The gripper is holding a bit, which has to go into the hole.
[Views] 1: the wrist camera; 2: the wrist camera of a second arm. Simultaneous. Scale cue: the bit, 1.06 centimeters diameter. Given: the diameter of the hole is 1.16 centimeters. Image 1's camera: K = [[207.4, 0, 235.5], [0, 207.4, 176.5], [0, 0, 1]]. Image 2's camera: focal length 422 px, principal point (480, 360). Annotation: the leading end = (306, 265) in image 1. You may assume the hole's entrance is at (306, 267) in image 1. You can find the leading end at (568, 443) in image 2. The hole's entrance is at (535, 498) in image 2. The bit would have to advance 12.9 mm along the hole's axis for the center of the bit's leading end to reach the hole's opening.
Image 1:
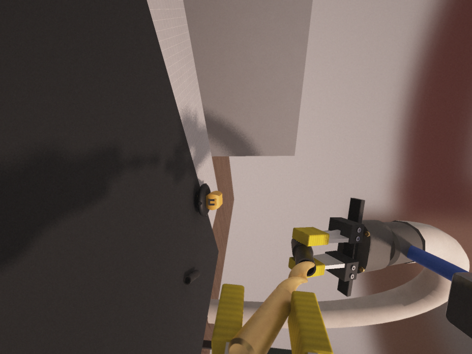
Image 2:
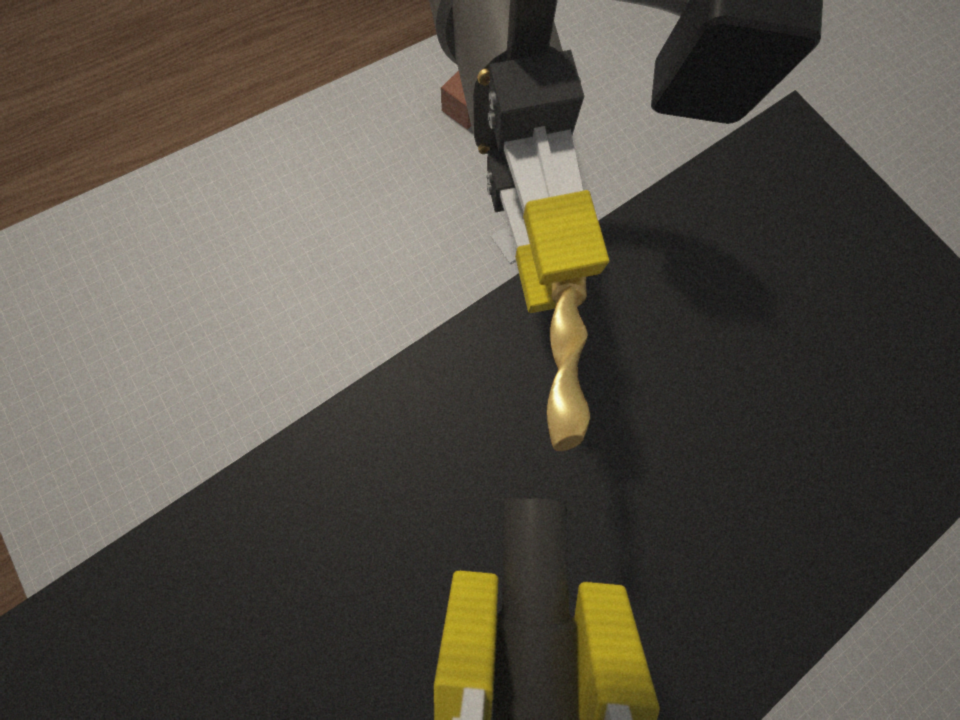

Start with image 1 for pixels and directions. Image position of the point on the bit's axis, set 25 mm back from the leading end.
(297, 279)

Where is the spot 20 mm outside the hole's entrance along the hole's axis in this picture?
(309, 283)

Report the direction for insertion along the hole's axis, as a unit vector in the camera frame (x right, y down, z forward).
[0.21, -0.08, 0.97]

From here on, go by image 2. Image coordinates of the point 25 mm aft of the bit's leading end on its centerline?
(568, 360)

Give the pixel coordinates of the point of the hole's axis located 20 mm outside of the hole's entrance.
(534, 411)

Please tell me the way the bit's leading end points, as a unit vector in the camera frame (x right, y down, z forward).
[-0.13, 0.80, -0.59]

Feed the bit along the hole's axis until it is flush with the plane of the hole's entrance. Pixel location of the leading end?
(569, 500)

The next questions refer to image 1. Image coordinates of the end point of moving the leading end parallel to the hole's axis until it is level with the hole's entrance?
(304, 256)

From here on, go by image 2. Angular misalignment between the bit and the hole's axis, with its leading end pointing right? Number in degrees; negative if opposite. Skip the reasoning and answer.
-2

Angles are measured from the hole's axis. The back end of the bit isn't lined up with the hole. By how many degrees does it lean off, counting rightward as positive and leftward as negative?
+2°

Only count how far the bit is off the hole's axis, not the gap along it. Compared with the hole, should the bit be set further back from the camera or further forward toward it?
Further forward

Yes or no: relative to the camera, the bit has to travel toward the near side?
Yes

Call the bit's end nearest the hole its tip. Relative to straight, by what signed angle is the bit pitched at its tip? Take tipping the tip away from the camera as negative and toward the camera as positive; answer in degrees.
+20°

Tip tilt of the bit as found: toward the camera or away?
As found, the tip is tilted 20° toward the camera.
